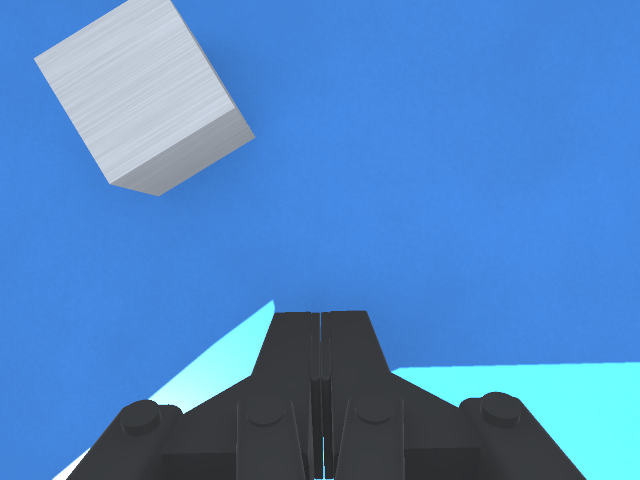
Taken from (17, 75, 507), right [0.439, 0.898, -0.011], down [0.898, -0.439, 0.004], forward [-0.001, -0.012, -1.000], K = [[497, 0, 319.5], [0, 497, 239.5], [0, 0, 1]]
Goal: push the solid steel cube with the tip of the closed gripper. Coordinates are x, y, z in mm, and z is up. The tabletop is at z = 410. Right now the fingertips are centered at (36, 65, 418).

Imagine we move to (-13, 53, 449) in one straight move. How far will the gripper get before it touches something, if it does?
All the way

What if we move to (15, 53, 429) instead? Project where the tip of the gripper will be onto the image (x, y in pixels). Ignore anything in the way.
(191, 290)
